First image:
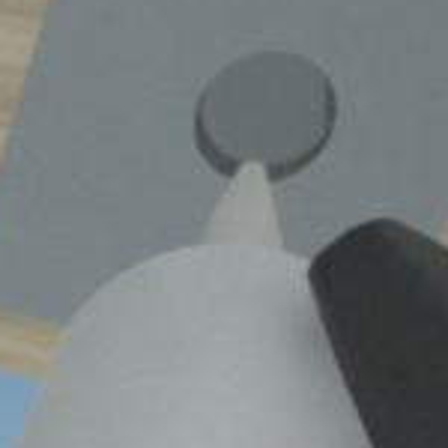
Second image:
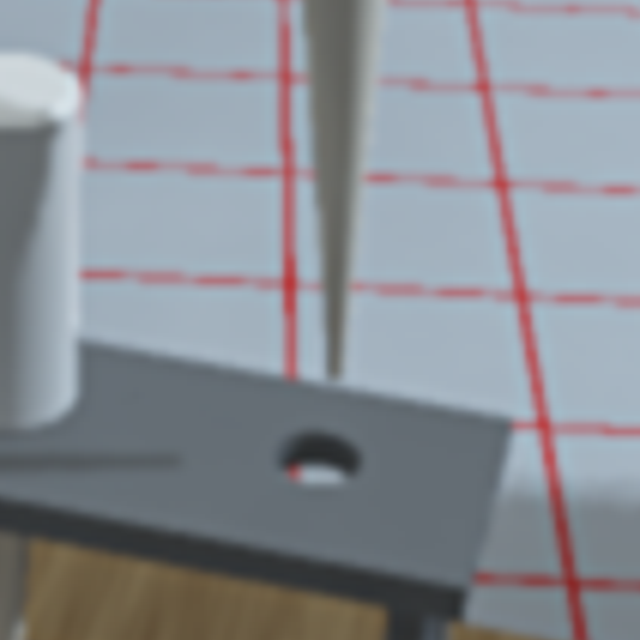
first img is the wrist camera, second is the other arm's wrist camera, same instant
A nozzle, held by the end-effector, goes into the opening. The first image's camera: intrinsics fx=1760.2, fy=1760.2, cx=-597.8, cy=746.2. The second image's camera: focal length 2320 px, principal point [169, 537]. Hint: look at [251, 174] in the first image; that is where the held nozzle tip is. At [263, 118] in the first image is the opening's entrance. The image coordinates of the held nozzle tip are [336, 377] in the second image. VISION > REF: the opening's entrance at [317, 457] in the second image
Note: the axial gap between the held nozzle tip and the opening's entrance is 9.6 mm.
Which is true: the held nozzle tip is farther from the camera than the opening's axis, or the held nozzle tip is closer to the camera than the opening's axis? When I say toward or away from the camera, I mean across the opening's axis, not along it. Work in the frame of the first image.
farther
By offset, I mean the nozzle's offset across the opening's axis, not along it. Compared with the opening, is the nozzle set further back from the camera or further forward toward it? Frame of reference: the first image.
Further back
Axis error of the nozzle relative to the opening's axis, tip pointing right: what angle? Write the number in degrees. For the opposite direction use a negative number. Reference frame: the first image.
-2
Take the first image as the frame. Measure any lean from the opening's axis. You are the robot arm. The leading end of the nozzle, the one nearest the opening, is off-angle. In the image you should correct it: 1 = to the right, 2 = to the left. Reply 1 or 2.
1
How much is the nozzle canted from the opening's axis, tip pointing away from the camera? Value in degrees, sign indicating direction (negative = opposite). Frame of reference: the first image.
5
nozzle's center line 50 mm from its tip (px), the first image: [204, 427]
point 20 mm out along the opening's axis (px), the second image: [334, 289]
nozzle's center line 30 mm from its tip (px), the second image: [341, 97]
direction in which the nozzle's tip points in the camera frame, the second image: [0.02, 0.83, 0.56]
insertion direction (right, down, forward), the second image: [-0.04, 0.80, 0.60]
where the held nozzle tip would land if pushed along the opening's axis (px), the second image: [328, 455]
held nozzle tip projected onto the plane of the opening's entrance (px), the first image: [267, 134]
